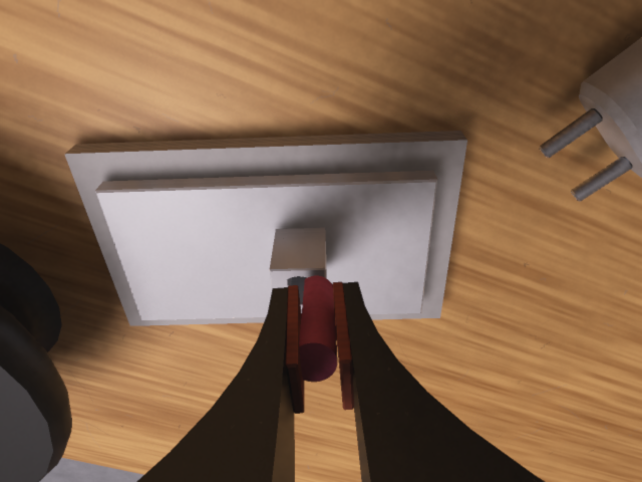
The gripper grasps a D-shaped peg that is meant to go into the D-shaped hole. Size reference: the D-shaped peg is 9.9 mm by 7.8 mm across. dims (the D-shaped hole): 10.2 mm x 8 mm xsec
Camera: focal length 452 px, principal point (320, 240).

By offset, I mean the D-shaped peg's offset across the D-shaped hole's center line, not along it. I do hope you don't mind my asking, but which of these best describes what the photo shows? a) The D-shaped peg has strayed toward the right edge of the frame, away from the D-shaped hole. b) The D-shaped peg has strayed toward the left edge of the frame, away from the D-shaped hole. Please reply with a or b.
a
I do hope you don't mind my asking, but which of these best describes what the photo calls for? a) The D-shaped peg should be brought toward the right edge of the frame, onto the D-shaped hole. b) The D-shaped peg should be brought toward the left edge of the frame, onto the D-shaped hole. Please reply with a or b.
b
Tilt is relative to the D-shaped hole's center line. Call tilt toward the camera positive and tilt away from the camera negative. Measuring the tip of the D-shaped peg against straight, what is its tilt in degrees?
-12°
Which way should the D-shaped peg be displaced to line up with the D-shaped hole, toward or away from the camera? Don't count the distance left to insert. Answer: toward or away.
away
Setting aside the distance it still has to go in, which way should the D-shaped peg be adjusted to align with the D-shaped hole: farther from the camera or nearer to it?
Farther
